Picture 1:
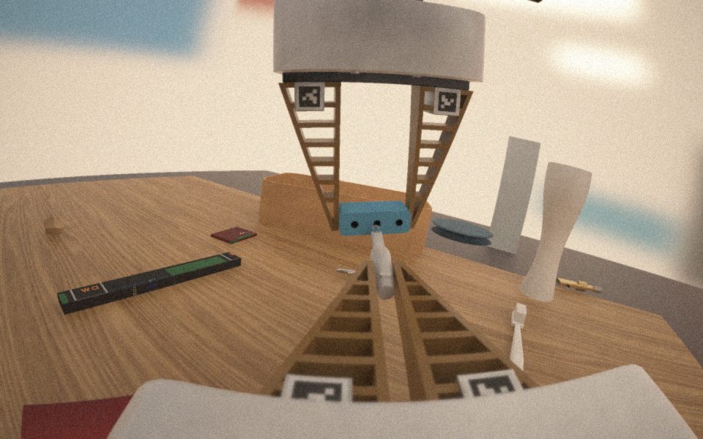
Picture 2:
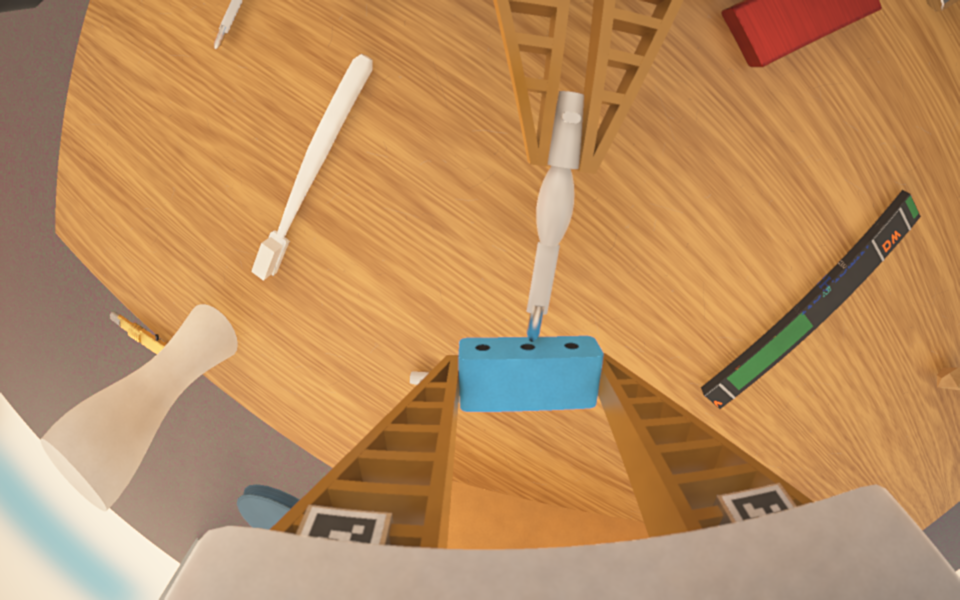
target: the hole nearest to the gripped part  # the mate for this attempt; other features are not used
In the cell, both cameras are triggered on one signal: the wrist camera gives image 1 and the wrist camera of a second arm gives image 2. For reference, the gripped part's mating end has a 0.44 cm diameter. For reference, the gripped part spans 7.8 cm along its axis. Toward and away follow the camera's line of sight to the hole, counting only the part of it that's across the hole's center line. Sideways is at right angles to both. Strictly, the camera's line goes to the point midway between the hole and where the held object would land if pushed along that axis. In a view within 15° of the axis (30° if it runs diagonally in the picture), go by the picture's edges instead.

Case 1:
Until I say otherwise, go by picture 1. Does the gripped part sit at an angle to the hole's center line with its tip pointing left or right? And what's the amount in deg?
right, 5°

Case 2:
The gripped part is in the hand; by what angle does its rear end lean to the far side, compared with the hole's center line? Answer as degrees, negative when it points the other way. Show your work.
Tip at (375, 226)
50 mm back along its center line: (381, 262)
If it were straight, that would be at (392, 267)
The difference has a component of 8.1 px to the near side
At about 1.66 px/mm, that's 8.1 / 1.66 = 4.9 mm
Its rear end leans asin(4.9 / 50) = 6° that way, so its tip points to the far side
Answer: -6

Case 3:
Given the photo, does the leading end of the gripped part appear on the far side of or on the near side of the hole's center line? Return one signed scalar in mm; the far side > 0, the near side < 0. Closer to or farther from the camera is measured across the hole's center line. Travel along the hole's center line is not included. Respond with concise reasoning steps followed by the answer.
Picture 1: tip at (375, 226), hole at (377, 223)
Picture 2: tip at (531, 340), hole at (527, 346)
Let g be the gap along the axis, d the offset away from picture 1's camera, and s the offset to the right in picture 1
s ≈ -1.8 mm
In picture 1 it looks 1.4 mm out along the axis: 0.44 g + 0.9 d + 0.01 s = 1.4
In picture 2 it looks 2.2 mm out along the axis: 0.89 g + 0.39 d - 0.23 s = 2.2
Solving: g = 1.7 mm, d = 0.8 mm
Answer: +0.8
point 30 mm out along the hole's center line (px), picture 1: (386, 245)
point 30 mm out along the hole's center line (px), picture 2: (531, 257)
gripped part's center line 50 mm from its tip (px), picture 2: (557, 188)
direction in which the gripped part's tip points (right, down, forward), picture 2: [-0.11, 0.91, 0.39]
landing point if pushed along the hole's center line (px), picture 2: (531, 344)
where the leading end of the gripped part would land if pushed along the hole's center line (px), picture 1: (375, 225)

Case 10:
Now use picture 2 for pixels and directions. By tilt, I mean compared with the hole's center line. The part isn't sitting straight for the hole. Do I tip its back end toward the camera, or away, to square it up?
Away

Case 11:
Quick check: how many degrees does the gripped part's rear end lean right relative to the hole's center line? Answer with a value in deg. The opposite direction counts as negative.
+7

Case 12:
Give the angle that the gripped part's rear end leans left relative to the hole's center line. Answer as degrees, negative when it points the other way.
-7
